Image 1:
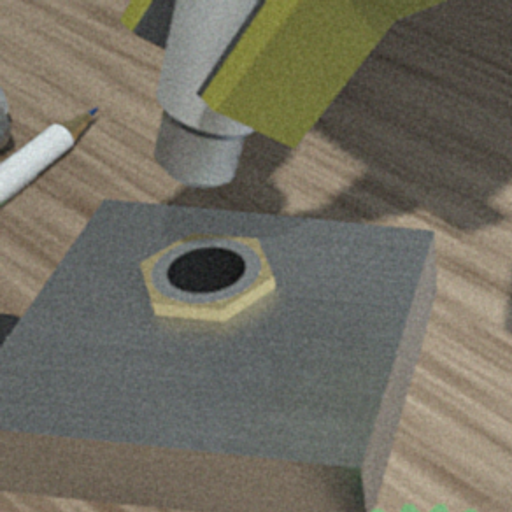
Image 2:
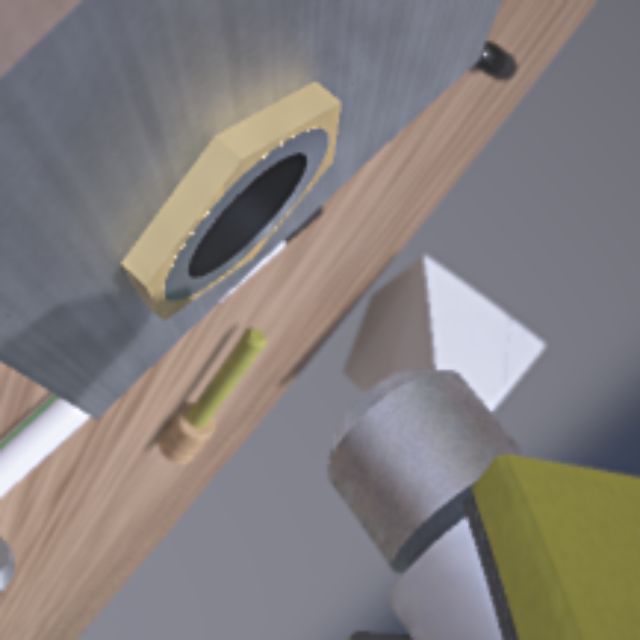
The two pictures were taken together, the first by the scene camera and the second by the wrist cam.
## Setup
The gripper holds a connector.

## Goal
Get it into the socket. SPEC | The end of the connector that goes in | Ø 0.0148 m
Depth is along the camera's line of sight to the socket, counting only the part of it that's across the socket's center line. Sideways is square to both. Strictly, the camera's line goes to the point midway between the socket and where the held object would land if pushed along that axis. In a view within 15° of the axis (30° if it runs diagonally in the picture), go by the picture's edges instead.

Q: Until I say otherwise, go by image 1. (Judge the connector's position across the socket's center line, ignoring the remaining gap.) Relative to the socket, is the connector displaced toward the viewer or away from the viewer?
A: Away from the viewer
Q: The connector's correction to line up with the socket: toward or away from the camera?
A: Toward
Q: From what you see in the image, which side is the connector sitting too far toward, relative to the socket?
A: The right
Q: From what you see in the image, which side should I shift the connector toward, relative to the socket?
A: The left
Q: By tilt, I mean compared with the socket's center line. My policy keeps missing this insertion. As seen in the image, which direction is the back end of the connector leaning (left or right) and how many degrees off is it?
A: Right, 21.6 degrees
